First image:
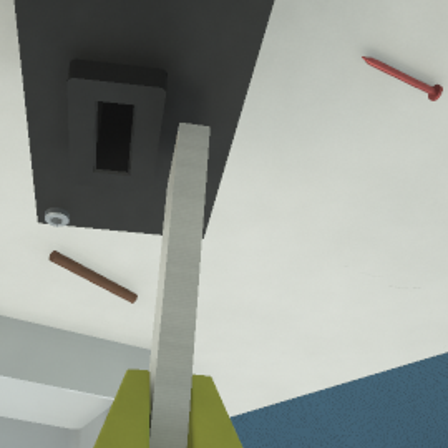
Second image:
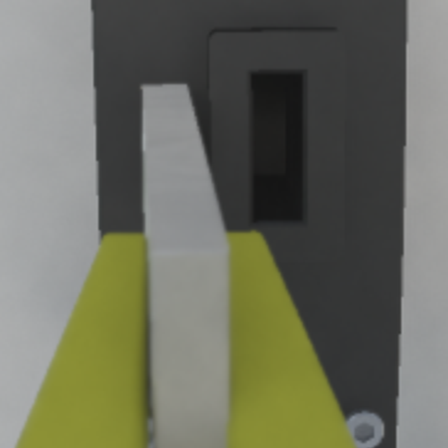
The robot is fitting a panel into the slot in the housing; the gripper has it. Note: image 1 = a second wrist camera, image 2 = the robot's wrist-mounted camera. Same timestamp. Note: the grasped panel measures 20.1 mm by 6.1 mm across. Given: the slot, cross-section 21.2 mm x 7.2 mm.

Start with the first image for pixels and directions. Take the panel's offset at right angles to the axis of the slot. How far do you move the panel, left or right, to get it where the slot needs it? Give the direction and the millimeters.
15.7 mm left
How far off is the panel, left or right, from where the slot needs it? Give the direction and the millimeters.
15.7 mm right
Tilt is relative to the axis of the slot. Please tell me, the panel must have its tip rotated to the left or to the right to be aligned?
To the left.
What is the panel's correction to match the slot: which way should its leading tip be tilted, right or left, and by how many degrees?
Left, 2 degrees
